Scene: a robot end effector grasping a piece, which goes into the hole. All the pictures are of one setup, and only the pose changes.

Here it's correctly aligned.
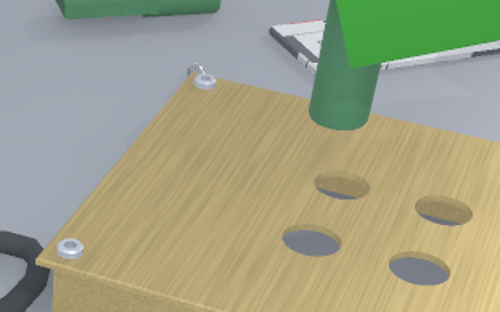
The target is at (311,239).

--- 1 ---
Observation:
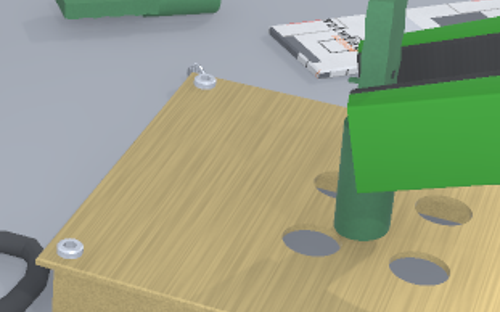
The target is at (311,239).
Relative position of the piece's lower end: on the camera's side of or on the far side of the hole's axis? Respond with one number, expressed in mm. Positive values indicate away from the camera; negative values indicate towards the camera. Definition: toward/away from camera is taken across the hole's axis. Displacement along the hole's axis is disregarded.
5.9
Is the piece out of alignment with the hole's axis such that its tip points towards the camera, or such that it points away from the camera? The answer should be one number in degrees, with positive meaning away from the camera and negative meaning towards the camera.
-1
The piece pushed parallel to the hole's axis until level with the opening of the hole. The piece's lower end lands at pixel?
(359,234)

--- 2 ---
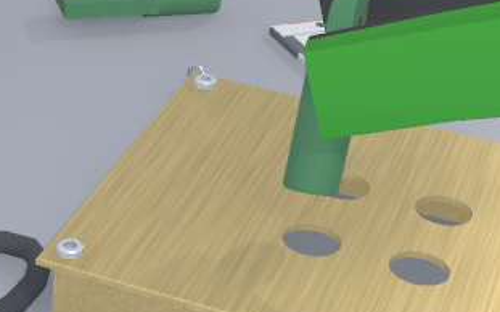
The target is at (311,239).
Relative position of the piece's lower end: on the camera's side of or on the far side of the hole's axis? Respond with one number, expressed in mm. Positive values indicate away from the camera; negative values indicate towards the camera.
3.8
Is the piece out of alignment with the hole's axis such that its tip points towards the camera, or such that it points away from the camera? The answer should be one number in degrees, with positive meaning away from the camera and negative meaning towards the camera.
-21
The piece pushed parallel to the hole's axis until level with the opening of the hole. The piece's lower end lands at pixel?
(302,228)

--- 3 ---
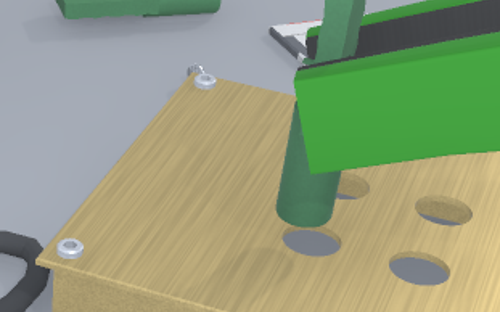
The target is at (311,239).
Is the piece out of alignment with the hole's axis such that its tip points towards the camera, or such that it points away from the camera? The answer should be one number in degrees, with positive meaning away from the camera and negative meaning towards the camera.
0
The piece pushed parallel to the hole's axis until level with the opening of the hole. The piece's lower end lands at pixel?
(298,239)

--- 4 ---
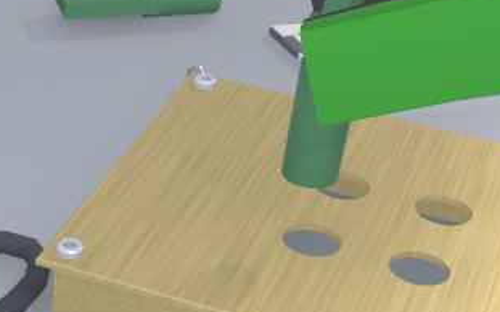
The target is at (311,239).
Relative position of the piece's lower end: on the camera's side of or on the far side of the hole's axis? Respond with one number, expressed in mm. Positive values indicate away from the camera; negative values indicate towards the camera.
2.5
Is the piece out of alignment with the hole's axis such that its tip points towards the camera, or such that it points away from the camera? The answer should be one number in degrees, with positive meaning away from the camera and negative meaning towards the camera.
-5
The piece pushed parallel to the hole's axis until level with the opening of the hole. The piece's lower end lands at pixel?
(298,231)

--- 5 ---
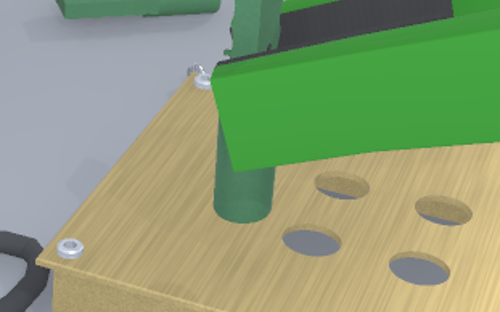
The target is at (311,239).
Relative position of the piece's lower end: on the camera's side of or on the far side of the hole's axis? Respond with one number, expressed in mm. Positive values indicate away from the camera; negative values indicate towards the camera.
-10.6
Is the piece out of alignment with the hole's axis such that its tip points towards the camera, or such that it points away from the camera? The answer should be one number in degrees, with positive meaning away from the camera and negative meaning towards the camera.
1
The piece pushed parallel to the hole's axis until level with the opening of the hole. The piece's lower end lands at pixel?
(234,255)

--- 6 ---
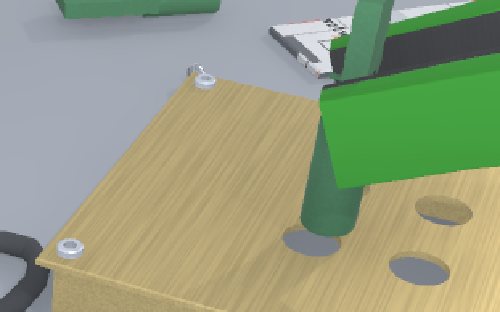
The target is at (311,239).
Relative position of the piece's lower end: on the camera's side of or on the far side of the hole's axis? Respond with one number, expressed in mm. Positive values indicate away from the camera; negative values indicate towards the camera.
3.9
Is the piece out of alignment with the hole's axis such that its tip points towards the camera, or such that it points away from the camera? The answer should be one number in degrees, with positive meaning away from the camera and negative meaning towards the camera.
1
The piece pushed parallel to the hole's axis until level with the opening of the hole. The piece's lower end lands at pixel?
(325,232)

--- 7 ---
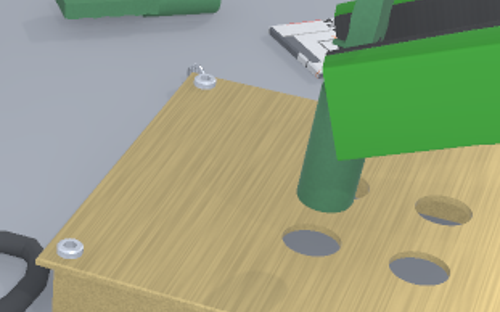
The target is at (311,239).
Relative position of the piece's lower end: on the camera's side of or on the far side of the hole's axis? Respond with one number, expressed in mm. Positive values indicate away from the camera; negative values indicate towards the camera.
-1.5
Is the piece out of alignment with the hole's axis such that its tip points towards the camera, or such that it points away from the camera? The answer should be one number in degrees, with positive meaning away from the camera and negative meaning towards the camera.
0
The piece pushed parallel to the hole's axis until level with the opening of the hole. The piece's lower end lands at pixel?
(314,244)
